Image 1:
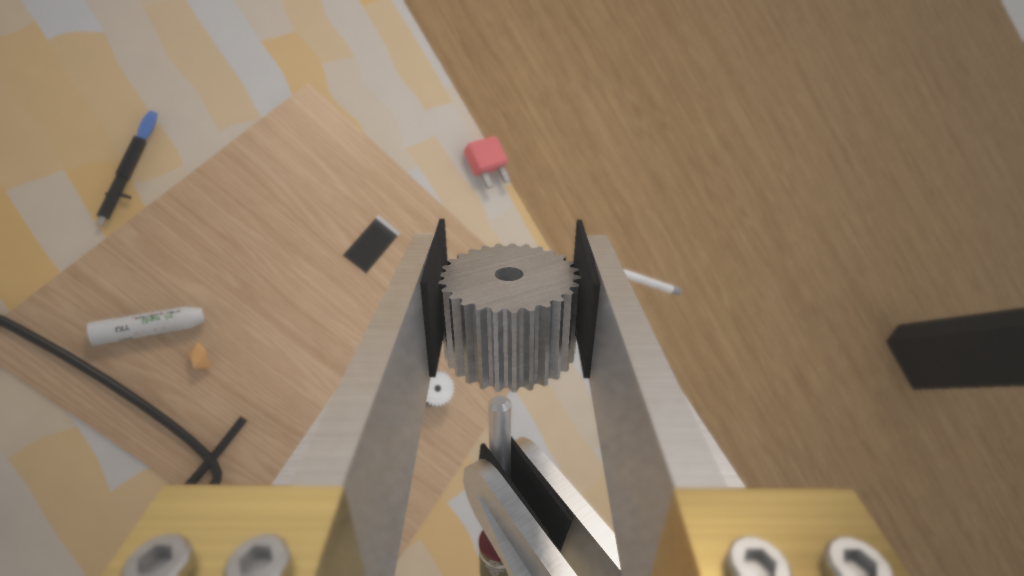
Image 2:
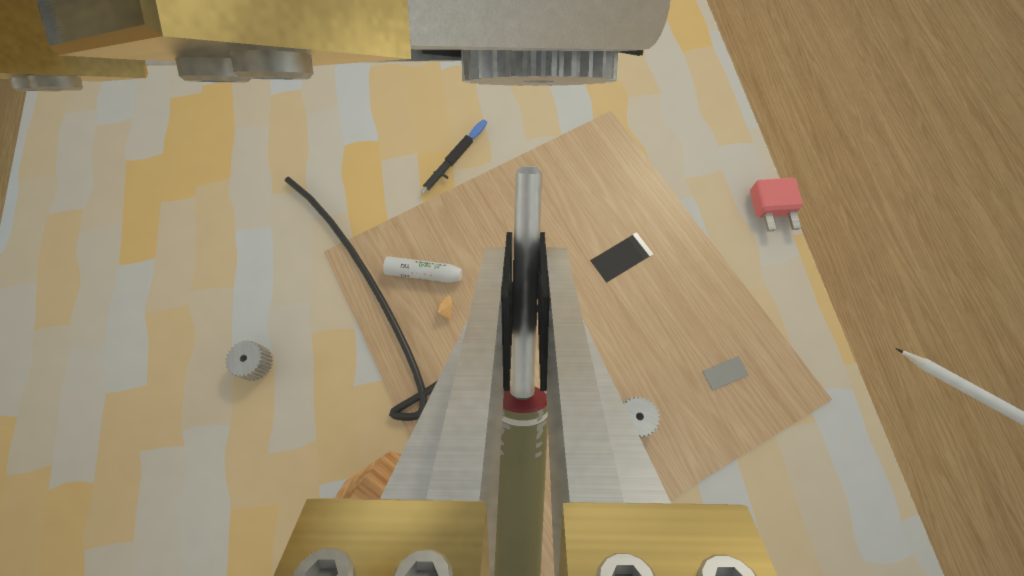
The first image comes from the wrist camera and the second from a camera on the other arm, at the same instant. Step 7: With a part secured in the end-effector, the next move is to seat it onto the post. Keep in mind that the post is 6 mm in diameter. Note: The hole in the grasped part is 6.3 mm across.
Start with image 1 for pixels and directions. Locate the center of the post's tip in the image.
[499, 400]
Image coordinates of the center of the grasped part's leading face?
[509, 348]
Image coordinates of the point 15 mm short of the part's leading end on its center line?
[509, 293]
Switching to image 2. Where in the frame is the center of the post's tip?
[529, 166]
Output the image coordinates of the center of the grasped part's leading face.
[538, 81]
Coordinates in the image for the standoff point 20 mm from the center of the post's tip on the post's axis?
[531, 66]
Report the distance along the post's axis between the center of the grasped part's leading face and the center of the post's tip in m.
0.0170 m
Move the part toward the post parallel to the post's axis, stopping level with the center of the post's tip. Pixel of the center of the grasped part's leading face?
[536, 167]
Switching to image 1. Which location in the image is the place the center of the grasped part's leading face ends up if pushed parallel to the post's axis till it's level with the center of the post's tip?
[509, 402]
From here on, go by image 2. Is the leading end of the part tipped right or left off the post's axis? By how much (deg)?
1 degree right
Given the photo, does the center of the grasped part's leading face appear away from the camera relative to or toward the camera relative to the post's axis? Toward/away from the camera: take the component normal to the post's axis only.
toward
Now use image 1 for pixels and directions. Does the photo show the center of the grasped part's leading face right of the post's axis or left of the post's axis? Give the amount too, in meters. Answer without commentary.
0.0025 m right
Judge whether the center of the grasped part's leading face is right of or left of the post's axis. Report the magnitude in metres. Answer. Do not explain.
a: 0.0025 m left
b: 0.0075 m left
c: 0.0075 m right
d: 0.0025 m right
d
